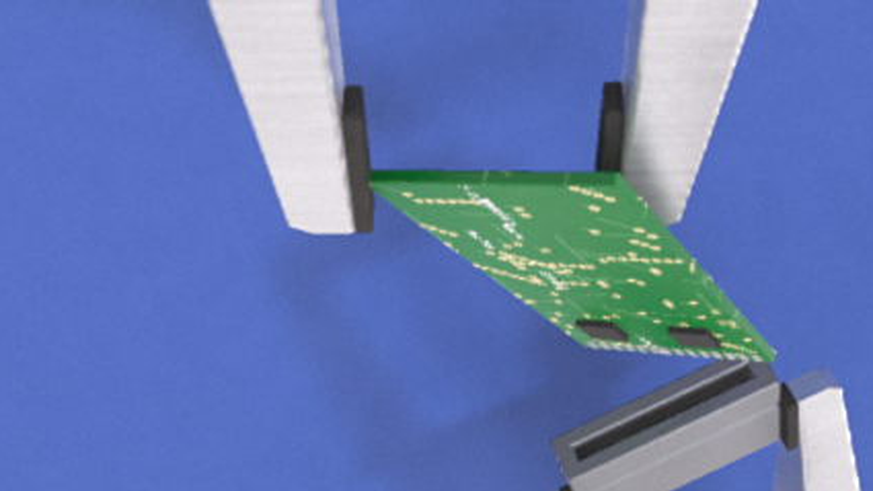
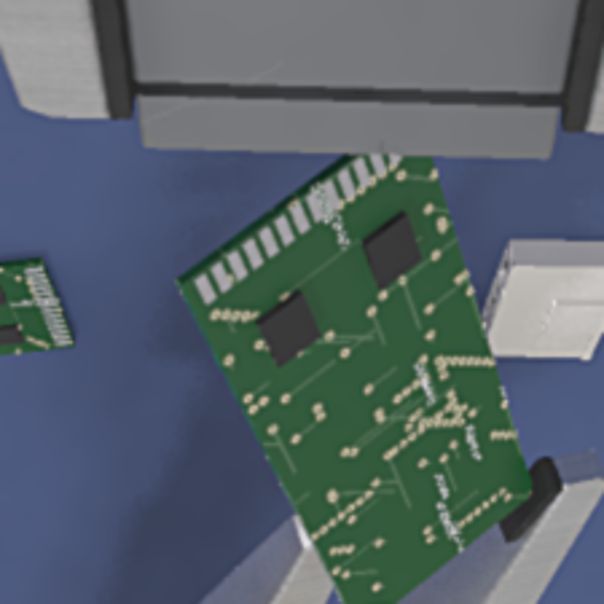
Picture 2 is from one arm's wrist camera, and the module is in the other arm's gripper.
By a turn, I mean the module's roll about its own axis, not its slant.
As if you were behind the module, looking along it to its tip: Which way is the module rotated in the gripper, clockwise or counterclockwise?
Clockwise

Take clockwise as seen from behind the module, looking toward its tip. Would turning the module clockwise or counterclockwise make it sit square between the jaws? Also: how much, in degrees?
Counterclockwise, 12°
